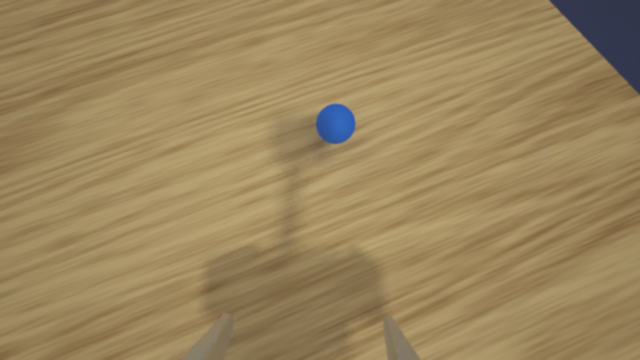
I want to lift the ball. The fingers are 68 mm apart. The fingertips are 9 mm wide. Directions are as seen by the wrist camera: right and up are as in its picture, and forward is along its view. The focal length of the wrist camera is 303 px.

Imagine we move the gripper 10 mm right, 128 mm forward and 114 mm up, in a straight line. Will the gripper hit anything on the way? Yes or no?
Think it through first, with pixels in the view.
Path of the gripper's tip: (307, 321) to (324, 122)
Height above the table: 86 mm to 7 mm
Nothing is in the way.
Answer: No
